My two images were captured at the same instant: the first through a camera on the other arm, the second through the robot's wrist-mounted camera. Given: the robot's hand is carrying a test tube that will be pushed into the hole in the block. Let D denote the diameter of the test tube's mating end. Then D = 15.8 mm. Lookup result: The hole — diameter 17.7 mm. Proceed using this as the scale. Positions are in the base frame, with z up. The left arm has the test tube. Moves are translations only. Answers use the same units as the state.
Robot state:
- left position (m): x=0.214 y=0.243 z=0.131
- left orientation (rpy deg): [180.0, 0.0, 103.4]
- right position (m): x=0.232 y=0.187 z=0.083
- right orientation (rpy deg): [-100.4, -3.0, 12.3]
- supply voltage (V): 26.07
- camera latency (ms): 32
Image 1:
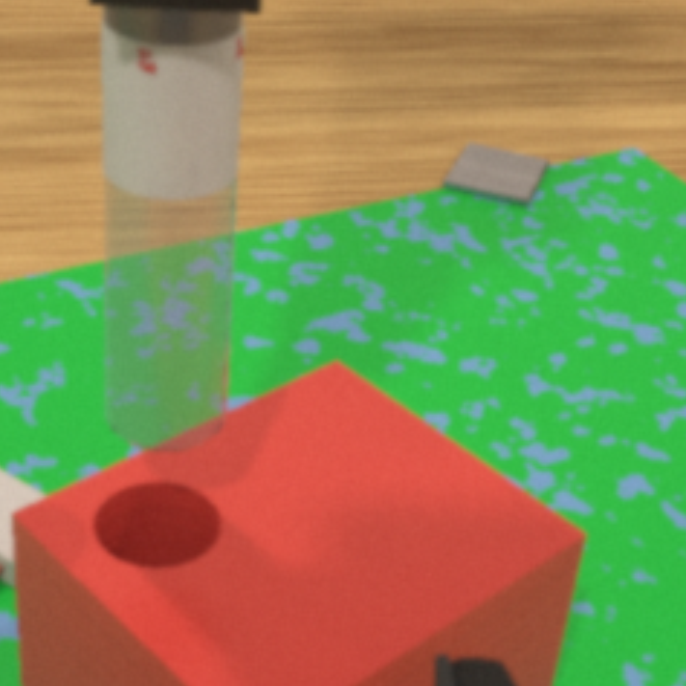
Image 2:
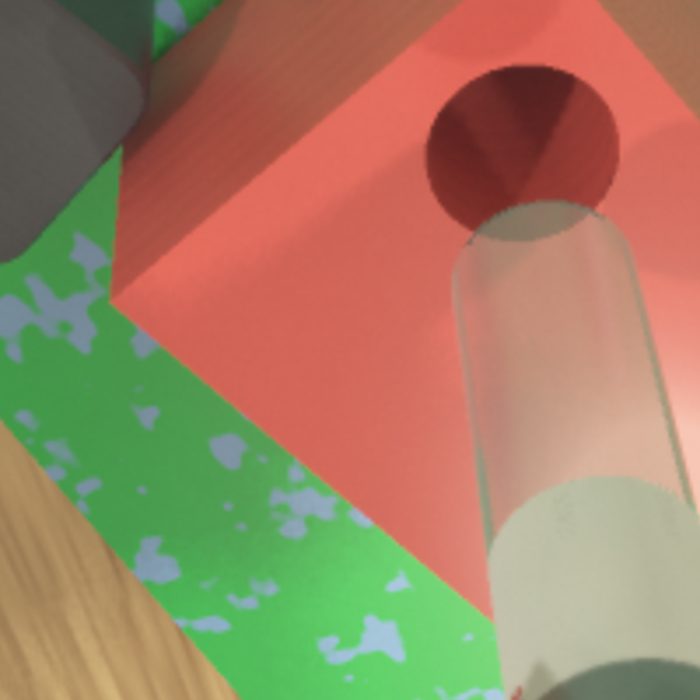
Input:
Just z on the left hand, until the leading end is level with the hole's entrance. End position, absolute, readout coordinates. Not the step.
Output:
x=0.214 y=0.243 z=0.113
